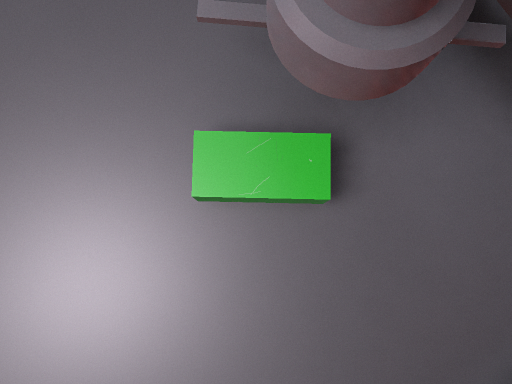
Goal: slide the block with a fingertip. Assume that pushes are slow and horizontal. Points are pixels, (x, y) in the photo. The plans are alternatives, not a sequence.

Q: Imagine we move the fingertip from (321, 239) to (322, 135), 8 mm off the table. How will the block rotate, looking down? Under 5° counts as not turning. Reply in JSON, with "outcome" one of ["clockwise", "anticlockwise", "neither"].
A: {"outcome": "anticlockwise"}

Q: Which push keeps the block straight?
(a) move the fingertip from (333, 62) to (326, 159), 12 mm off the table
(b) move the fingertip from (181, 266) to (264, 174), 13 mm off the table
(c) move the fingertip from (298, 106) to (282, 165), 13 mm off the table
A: (b)

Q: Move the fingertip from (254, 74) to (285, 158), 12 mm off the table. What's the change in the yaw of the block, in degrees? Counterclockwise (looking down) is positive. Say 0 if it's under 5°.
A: -20
